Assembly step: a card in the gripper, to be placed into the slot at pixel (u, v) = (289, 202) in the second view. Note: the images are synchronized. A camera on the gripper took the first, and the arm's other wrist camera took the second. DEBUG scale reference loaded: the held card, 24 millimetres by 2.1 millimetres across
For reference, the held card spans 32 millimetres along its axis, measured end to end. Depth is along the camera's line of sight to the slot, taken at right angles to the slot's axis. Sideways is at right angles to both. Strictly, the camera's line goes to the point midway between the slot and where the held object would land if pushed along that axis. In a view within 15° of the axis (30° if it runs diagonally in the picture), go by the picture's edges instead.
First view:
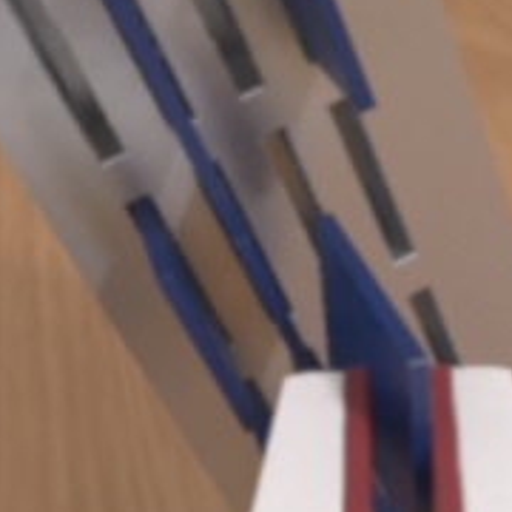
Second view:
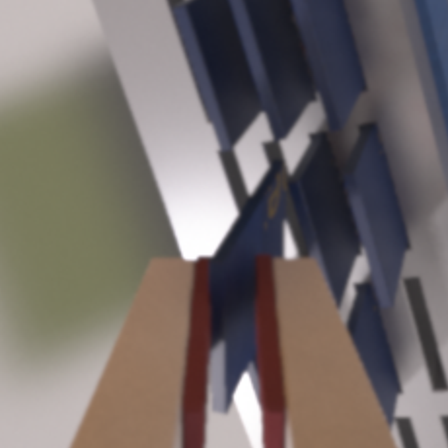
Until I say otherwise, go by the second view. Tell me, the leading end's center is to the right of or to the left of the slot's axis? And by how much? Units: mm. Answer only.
Right, 0.3 mm
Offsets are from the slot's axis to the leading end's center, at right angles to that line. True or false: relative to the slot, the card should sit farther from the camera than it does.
True
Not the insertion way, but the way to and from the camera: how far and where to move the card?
4.5 mm farther from the camera
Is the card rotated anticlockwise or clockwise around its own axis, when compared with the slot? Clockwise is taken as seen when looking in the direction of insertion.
Clockwise
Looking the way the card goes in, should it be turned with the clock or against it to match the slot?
Against it
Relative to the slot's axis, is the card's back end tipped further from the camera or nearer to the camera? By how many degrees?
0°
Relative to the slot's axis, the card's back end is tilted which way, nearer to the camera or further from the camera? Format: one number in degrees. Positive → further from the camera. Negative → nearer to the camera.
0
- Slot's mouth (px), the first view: (310, 215)
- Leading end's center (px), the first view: (330, 303)
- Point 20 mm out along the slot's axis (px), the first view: (357, 289)
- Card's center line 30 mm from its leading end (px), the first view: (416, 452)
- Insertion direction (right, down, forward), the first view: [-0.33, -0.49, 0.81]
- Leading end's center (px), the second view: (279, 224)
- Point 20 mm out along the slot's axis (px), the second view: (259, 257)
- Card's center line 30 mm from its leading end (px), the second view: (222, 332)
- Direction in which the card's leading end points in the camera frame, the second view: [0.31, -0.35, 0.88]
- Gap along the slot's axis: 15.3 mm
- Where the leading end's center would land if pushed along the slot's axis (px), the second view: (301, 185)
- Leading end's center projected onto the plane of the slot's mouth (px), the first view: (297, 246)
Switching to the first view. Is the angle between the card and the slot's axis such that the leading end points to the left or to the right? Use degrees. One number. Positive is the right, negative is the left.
0
